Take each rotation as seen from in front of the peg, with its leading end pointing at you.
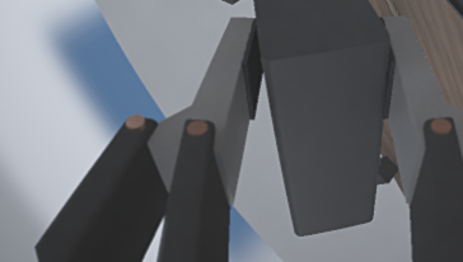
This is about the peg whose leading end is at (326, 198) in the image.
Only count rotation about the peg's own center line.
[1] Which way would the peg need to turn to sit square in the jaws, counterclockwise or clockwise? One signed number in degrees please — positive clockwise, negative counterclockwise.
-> -12

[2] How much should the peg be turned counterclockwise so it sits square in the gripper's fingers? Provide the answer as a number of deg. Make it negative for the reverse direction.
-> 12
